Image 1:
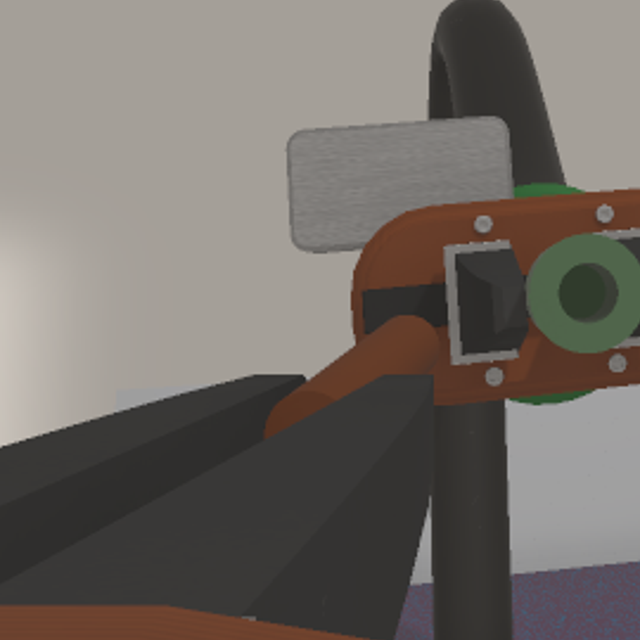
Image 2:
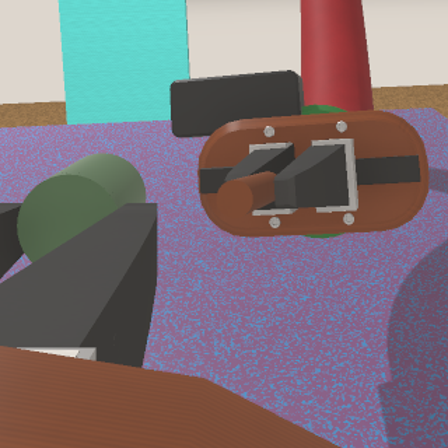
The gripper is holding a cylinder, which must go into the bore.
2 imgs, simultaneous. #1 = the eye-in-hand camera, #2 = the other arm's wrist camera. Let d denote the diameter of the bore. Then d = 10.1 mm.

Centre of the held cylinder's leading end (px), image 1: [407, 347]
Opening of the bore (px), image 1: [588, 293]
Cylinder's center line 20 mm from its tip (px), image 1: [370, 380]
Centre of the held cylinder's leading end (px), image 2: [234, 199]
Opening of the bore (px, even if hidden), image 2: [102, 196]
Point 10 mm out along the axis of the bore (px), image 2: [113, 187]
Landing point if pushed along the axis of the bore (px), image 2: [228, 218]
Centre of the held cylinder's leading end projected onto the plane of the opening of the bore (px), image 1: [415, 340]
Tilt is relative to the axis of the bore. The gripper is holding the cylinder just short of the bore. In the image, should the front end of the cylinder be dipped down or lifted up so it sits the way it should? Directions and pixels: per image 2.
down
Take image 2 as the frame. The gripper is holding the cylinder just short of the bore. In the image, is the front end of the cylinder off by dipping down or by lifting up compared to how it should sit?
up
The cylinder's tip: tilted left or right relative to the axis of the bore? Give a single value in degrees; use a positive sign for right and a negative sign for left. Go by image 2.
-10
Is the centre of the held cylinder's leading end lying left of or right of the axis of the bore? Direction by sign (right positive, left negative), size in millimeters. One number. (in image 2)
+29
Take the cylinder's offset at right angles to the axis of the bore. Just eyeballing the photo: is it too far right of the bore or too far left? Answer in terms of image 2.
It's too far right.
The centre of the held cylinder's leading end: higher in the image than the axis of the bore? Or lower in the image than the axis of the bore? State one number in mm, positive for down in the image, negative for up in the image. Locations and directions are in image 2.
+5
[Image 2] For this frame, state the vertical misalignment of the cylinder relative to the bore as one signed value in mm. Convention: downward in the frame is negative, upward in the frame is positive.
-5 mm
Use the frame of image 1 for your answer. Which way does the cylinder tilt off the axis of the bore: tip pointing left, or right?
Right
